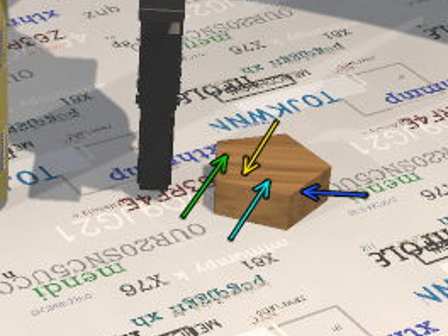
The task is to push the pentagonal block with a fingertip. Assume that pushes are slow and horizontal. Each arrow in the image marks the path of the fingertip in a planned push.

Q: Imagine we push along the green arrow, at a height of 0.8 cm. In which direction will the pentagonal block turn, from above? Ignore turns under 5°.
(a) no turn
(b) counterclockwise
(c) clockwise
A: c
